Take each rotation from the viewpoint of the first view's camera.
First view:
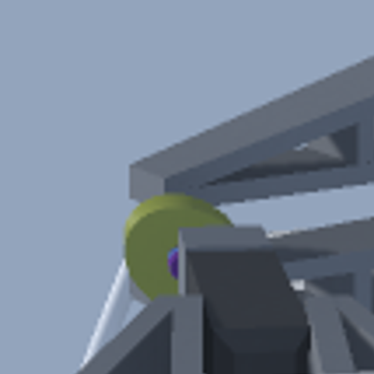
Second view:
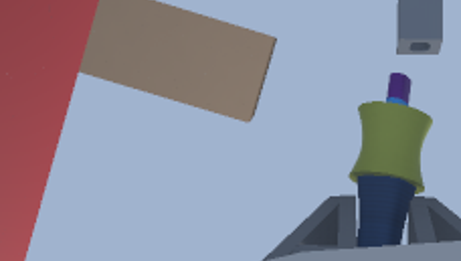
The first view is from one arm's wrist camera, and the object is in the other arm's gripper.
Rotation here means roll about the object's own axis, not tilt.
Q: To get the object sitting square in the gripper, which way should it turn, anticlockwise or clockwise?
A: anticlockwise
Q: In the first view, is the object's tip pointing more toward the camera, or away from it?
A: toward
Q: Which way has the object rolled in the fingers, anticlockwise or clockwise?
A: clockwise
